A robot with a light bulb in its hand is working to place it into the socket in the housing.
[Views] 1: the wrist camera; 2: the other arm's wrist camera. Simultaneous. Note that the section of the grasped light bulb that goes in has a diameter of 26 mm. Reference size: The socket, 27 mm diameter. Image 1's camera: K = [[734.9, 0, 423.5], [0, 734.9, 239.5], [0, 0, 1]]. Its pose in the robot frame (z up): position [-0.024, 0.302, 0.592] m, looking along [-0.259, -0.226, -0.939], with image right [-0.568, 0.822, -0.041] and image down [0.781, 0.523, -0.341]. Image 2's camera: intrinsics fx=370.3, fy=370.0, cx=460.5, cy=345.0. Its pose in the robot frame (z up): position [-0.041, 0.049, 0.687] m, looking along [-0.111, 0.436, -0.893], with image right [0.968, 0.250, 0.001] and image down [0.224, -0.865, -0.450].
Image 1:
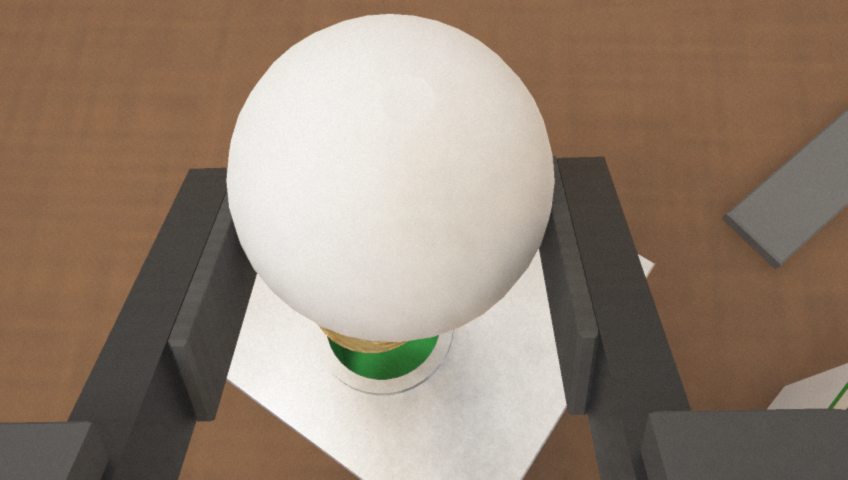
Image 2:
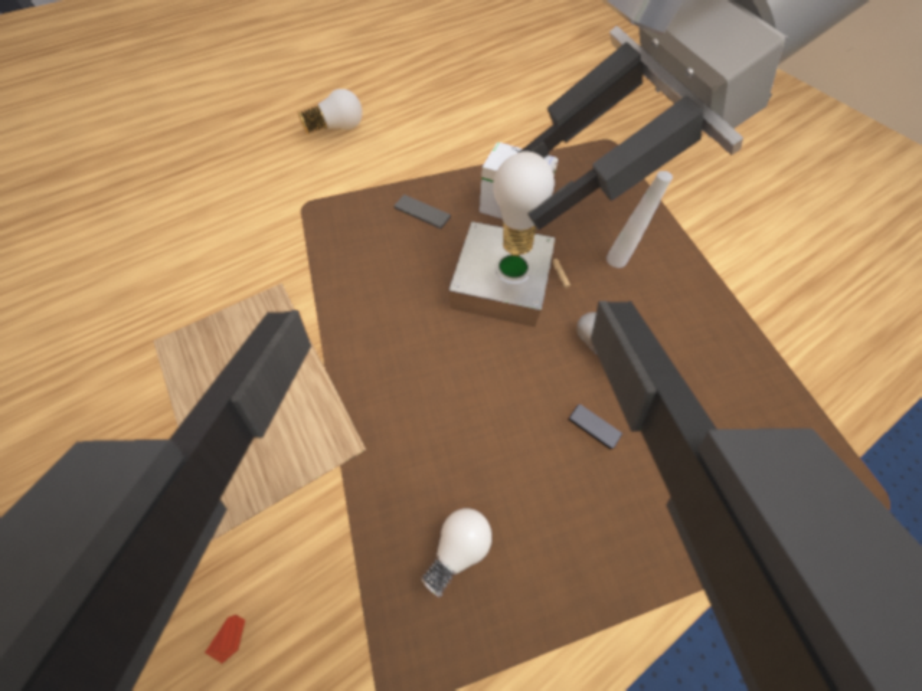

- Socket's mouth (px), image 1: (383,322)
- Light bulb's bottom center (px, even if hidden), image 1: (370,291)
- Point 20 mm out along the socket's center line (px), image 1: (374,299)
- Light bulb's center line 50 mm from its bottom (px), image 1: (390,191)
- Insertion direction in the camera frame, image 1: [0.04, 0.34, 0.94]
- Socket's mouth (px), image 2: (513,266)
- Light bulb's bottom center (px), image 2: (517,245)
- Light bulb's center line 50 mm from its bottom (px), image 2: (522,190)
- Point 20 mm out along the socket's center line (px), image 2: (516,251)
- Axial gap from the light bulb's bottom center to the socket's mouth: 26.4 mm
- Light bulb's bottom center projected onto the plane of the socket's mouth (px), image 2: (513,266)
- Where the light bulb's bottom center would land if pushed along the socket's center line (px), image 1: (383,322)

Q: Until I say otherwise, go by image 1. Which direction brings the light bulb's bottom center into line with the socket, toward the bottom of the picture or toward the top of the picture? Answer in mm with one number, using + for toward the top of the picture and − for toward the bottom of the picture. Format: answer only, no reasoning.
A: 0.2

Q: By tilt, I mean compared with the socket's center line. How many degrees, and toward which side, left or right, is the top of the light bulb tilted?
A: 9 degrees, right

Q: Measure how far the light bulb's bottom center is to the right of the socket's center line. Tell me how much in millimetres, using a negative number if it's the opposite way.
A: 0.0

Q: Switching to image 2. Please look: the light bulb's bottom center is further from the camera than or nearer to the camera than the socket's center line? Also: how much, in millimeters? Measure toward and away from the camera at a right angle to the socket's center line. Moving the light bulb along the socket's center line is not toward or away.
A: Further, 0.1 mm
